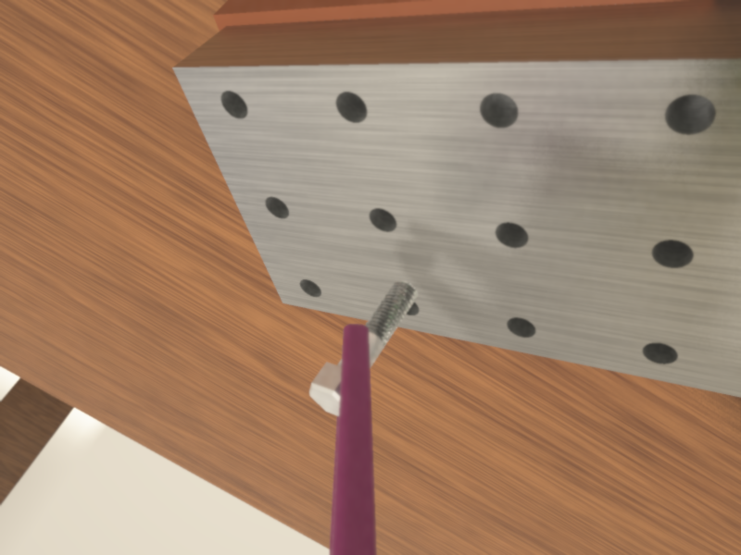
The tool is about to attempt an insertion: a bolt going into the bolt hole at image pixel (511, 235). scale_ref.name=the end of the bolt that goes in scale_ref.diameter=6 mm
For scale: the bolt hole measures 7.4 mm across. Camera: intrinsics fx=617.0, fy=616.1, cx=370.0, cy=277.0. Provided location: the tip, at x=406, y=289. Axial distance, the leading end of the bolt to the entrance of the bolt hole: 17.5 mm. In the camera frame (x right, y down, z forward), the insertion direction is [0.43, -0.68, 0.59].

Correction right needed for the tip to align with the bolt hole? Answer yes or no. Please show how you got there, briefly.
Tip at x=406, y=289, bolt hole at x=511, y=235
Gap along the axis ≈ 17.5 mm
Pushed straight in, it lands at x=435, y=237
Its miss has a component of 66.4 px left
Scale that way ≈ 4.45 px/mm
Offset = 66.4 / 4.45 = 14.9 mm
Answer: Yes

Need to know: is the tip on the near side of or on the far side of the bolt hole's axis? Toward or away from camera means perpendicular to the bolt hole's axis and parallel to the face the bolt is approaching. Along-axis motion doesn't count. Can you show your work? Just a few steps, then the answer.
Tip at x=406, y=289, bolt hole at x=511, y=235
Gap along the axis ≈ 17.5 mm
Pushed straight in, it lands at x=435, y=237
Its miss has a component of 35.7 px to the far side
Scale that way ≈ 3.11 px/mm
Offset = 35.7 / 3.11 = 11.5 mm
Answer: Far side

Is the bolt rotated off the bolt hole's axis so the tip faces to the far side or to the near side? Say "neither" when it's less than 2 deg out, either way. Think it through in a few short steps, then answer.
If it were straight, the bolt would be seen about 53° from end-on
It's seen about 58° from end-on
Its back end leans 58 - 53 = 5° to the far side, so its tip points to the near side
Answer: Near side

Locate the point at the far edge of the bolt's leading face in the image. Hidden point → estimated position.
x=403, y=295

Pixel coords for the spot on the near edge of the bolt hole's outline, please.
x=518, y=224

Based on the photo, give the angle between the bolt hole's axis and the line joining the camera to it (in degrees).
44 deg

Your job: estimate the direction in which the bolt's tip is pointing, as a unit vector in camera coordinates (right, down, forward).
[0.50, -0.69, 0.52]

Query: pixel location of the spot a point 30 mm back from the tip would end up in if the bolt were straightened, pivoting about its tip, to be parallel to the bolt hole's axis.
x=343, y=399

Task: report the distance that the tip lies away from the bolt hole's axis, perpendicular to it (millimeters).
18.8 mm
